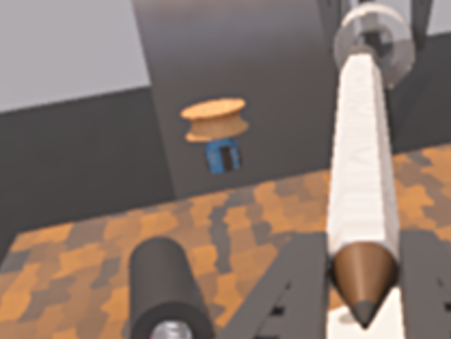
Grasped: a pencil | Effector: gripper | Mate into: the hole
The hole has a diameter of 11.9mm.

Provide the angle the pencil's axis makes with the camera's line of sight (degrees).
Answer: 11 degrees
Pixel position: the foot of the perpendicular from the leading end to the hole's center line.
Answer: (373, 56)
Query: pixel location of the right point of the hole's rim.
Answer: (394, 51)
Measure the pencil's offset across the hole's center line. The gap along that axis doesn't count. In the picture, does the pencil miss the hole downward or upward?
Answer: It misses downward in the picture.
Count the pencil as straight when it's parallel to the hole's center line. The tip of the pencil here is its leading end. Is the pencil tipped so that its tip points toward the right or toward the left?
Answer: Its tip points toward the left.
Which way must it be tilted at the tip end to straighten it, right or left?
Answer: right
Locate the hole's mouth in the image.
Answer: (374, 51)
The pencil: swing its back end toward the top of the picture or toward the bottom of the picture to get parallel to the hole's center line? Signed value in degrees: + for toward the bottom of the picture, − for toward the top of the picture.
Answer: -3
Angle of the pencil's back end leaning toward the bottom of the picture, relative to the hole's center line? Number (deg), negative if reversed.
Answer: 3
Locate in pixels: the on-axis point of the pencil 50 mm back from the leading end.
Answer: (361, 105)
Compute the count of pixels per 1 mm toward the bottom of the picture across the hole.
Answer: 3.4
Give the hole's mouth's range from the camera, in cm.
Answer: 23.6 cm
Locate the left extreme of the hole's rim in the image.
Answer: (354, 51)
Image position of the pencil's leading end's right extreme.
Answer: (374, 60)
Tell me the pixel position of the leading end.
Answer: (360, 61)
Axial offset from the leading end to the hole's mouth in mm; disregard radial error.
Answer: Can't tell exactly from nearly end-on: probably 7 to 31 mm. A side view would settle it.
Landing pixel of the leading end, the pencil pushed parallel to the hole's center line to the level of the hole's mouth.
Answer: (361, 55)
